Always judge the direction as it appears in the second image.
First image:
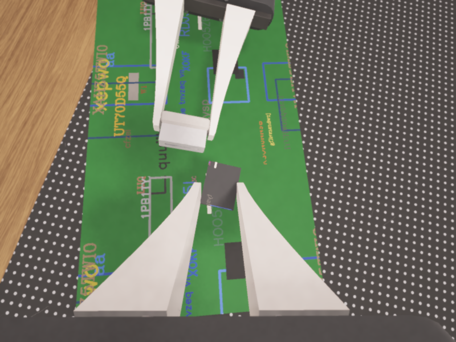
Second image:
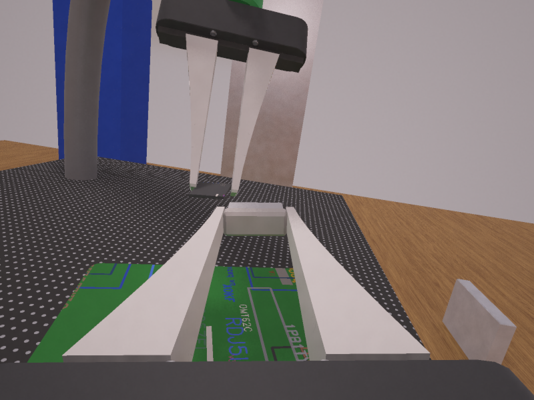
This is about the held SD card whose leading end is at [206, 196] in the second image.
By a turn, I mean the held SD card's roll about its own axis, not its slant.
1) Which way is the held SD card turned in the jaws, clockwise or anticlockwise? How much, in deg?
8 deg anticlockwise
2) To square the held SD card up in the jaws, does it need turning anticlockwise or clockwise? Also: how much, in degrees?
8 deg clockwise
